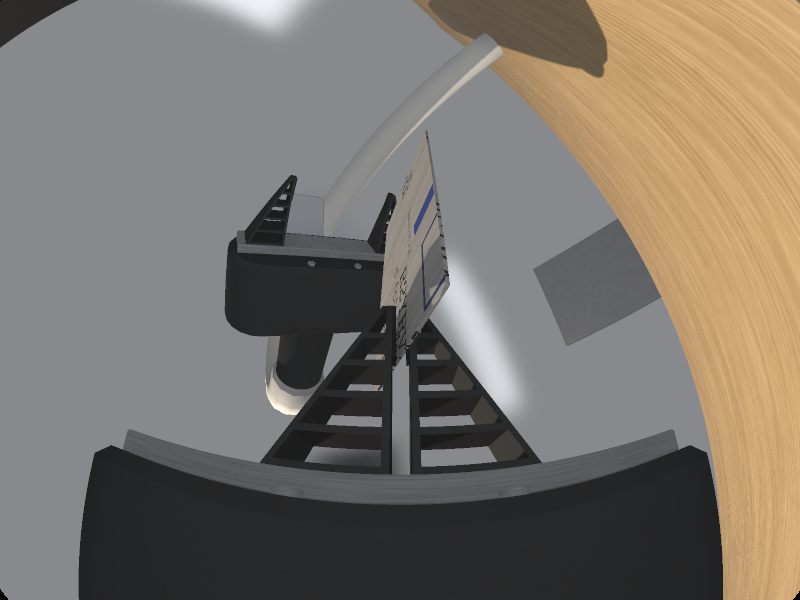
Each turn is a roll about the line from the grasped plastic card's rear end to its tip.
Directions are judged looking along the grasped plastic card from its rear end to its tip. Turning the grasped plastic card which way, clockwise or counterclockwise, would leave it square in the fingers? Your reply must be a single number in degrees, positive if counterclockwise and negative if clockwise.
18
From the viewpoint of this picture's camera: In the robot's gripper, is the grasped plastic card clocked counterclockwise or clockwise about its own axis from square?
clockwise
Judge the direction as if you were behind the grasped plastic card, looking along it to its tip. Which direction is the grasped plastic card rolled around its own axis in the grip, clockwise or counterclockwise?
clockwise
